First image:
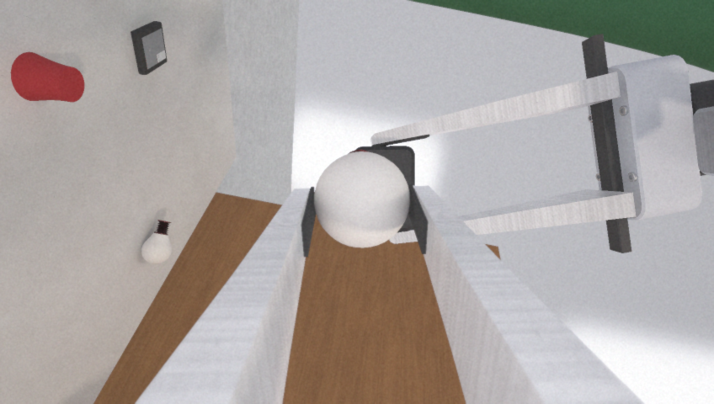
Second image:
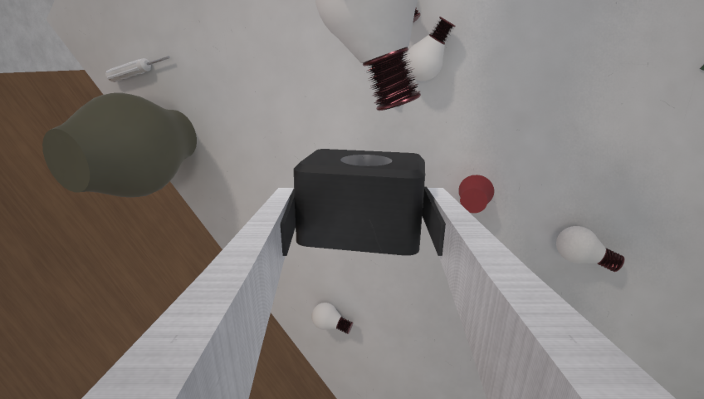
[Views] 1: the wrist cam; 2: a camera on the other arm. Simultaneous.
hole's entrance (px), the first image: (389, 186)
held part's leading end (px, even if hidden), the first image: (359, 166)
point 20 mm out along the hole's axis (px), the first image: (391, 187)
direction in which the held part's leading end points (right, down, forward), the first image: [-0.02, -0.40, 0.92]
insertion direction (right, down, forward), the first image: [0.04, -0.07, 1.00]
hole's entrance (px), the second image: (366, 159)
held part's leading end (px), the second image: (398, 103)
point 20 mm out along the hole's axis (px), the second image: (367, 99)
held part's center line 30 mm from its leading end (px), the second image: (373, 15)
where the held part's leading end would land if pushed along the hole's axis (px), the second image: (396, 153)
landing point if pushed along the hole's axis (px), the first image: (360, 167)
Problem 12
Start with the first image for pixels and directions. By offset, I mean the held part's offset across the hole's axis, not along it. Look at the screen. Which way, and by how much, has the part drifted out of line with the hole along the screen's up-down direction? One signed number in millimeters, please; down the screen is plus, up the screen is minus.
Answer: -9.1 mm
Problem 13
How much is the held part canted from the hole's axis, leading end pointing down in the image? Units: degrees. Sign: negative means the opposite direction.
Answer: -19
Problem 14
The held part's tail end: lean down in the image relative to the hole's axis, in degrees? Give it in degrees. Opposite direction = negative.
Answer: 19
